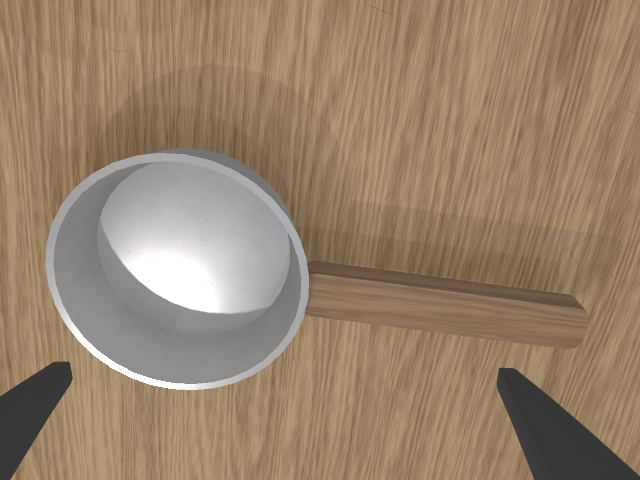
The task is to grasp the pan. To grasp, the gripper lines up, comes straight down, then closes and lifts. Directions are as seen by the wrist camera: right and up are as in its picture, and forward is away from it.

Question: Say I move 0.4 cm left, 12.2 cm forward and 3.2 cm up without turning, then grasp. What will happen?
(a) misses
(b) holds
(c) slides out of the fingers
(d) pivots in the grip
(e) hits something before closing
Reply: d
